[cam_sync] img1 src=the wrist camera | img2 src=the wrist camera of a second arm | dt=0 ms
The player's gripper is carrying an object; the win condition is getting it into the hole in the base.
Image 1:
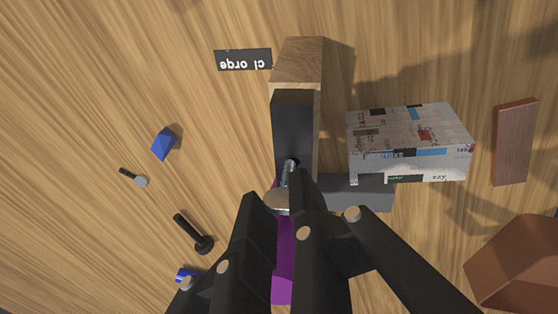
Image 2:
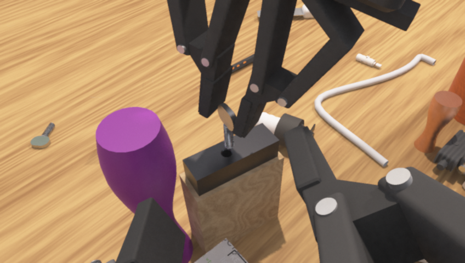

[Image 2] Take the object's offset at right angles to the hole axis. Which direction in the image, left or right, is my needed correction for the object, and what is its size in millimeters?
Left, 1.8 mm
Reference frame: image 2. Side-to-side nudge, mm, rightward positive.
-1.8 mm
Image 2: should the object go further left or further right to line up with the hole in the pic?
further left
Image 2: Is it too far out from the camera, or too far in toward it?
Too far out from the camera, 2.6 mm.
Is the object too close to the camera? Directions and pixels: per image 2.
No.
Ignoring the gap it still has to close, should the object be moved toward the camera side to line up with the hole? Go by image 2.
Yes
